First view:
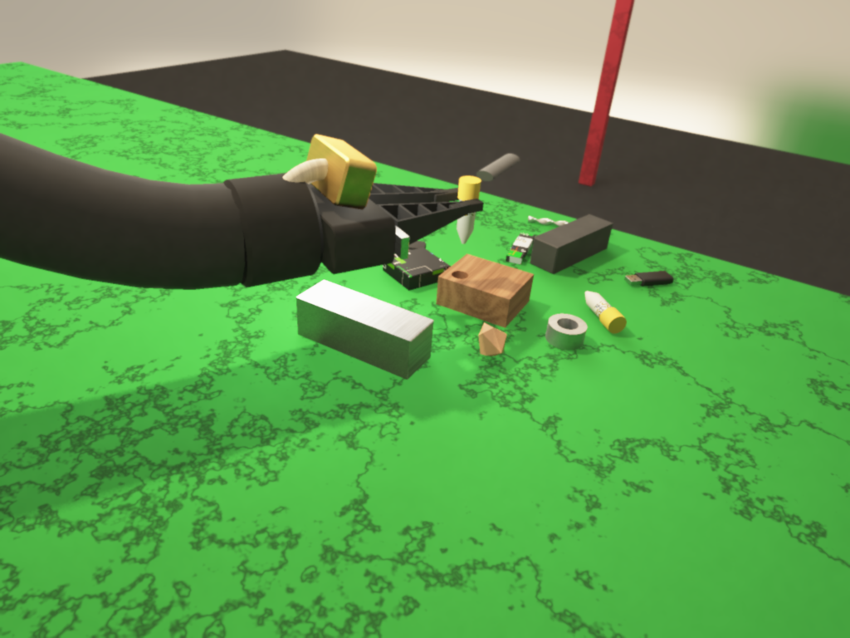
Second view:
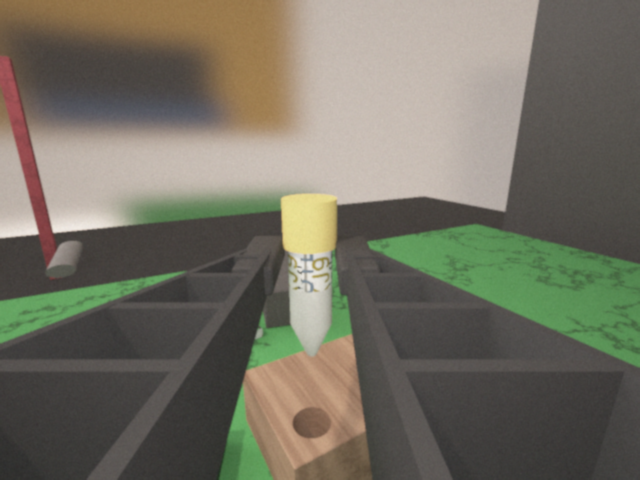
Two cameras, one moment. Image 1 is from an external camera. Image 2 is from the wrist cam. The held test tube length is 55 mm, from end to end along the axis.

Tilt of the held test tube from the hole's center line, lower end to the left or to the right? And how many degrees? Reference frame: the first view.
0 deg
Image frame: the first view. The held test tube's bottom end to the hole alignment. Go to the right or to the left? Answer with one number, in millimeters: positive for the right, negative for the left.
-0.2
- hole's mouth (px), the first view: (459, 274)
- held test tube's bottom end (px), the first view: (463, 243)
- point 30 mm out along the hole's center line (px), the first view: (463, 243)
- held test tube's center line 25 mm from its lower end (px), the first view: (466, 215)
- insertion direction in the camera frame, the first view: [-0.07, 0.85, 0.53]
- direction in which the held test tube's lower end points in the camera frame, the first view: [-0.06, 0.85, 0.53]
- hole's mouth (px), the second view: (311, 422)
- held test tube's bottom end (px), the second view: (311, 353)
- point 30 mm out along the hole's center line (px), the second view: (311, 353)
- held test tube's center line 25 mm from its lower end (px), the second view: (310, 288)
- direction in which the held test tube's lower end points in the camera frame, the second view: [0.01, 0.96, 0.29]
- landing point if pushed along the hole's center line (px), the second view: (312, 422)
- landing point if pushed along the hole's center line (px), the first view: (460, 275)
